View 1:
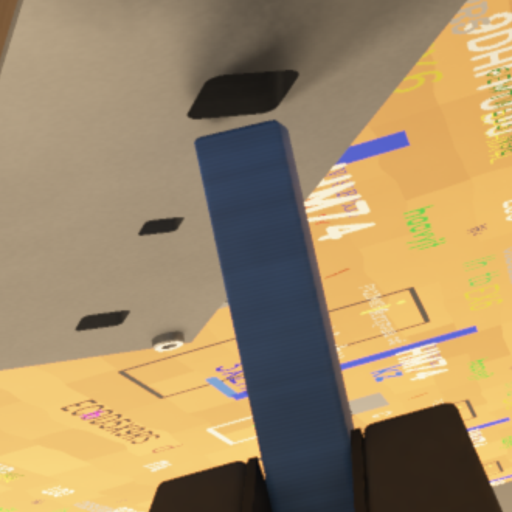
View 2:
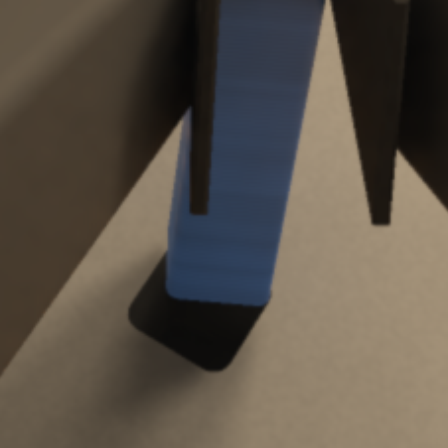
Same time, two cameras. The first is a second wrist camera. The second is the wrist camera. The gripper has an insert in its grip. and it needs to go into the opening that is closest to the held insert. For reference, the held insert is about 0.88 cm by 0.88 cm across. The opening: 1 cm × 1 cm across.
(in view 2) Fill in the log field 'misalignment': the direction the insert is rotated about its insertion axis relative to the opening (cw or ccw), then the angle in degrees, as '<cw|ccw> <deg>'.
ccw 29.0
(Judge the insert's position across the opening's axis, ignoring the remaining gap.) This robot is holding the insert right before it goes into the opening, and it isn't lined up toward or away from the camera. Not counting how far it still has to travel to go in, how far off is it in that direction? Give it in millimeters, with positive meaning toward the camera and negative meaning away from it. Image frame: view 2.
-2.4 mm
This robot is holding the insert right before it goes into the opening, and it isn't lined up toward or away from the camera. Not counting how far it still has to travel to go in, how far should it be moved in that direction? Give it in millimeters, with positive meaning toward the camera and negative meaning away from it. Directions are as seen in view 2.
+2.4 mm
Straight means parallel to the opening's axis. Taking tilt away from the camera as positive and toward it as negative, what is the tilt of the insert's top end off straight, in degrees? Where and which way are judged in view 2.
+14.7°
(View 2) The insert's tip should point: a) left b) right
b
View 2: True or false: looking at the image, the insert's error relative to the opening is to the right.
True
